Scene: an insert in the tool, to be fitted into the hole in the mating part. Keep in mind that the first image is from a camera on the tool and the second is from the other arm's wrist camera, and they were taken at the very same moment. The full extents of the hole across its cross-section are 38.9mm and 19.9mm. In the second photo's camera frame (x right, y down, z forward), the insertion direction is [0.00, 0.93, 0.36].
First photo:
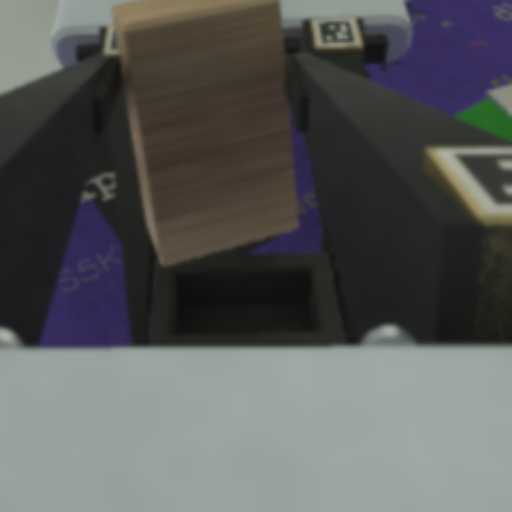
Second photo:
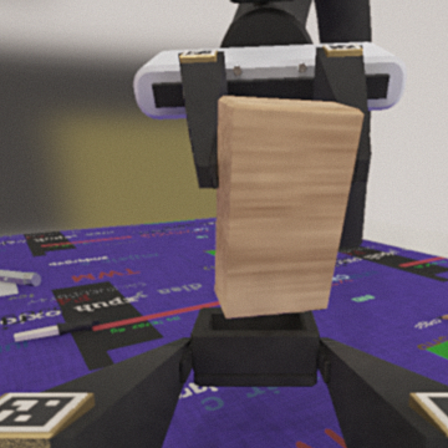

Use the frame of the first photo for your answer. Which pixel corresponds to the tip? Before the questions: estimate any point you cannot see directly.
[221, 230]
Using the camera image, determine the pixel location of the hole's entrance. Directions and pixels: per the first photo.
[244, 298]
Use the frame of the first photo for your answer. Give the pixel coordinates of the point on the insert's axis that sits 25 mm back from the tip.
[211, 151]
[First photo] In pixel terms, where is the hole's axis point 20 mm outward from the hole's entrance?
[243, 247]
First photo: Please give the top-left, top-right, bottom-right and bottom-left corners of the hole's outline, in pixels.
[174, 271], [311, 267], [321, 329], [171, 333]
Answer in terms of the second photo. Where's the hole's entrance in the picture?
[255, 320]
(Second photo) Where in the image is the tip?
[269, 302]
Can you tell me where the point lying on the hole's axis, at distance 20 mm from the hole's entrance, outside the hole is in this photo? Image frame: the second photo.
[255, 274]
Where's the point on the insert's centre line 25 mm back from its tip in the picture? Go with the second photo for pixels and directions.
[276, 240]
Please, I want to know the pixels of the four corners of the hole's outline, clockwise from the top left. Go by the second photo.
[211, 311], [299, 311], [304, 329], [206, 329]
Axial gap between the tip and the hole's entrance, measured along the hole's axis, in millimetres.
12.6 mm
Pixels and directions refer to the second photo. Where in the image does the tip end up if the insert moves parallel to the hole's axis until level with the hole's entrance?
[269, 332]
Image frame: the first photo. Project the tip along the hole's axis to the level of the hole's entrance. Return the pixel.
[223, 261]
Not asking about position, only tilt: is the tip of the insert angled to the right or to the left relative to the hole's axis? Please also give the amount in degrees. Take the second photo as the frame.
4.4° left
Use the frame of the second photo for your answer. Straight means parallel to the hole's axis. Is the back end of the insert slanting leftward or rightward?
It slants rightward.
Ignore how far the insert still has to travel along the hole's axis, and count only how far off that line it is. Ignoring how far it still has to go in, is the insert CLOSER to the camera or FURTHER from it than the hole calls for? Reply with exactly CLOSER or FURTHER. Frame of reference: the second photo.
CLOSER
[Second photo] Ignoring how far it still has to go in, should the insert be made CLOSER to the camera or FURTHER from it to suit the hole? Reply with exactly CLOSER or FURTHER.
FURTHER
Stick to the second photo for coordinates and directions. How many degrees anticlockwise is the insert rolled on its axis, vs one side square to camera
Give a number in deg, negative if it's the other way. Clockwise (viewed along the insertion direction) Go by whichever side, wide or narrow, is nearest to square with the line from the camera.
20.9
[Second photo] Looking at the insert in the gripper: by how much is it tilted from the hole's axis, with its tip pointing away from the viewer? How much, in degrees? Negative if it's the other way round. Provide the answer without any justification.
10.9
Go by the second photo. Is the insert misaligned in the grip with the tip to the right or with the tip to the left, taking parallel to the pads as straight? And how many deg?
6.3° left
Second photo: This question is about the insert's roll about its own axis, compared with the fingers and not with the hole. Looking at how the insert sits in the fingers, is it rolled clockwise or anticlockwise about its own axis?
anticlockwise
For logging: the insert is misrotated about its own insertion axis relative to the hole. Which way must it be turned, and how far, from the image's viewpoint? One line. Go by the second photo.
clockwise 17.0 degrees
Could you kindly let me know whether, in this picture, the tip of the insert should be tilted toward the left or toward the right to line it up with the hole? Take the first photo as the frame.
The tip should be tilted toward the left.
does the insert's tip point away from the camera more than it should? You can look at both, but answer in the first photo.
no
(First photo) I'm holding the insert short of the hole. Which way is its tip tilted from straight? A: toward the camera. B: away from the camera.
A
